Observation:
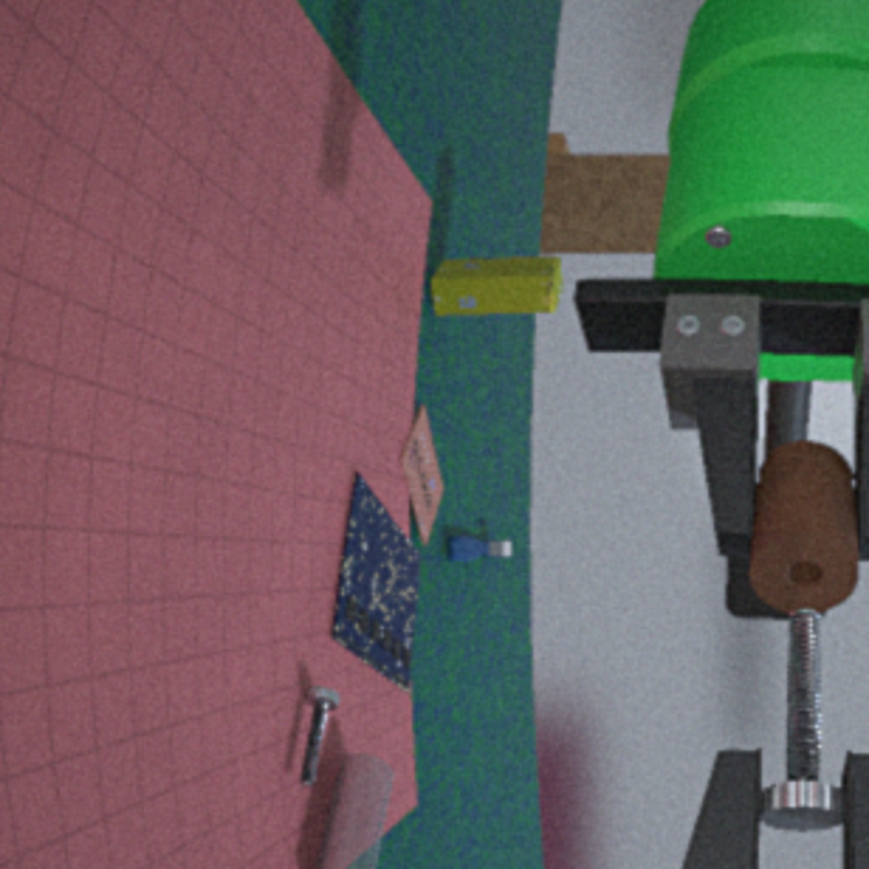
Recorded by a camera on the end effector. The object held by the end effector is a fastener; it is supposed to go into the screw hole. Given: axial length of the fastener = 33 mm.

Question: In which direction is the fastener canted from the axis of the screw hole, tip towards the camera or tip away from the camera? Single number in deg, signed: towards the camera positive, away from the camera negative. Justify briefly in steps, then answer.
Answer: Tip at (804, 617)
30 mm back along its center line: (802, 801)
If it were straight, that would be at (802, 778)
The difference has a component of 28.6 px away from the camera
At about 4.04 px/mm, that's 28.6 / 4.04 = 7.1 mm
Its rear end leans asin(7.1 / 30) = 14° that way, so its tip points towards the camera
Final answer: +14
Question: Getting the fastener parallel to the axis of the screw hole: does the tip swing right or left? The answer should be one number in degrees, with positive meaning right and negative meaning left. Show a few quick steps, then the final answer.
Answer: Tip at (804, 617)
30 mm back along its center line: (802, 801)
If it were straight, that would be at (802, 778)
The difference has a component of 0.1 px right
At about 7.43 px/mm, that's 0.1 / 7.43 = 0.0 mm
Its rear end leans asin(0.0 / 30) = 0° that way
Final answer: 0
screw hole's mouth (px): (804, 575)
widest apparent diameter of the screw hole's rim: 32 px
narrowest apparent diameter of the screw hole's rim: 24 px
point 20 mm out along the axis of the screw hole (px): (803, 667)
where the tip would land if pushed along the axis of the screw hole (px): (804, 575)
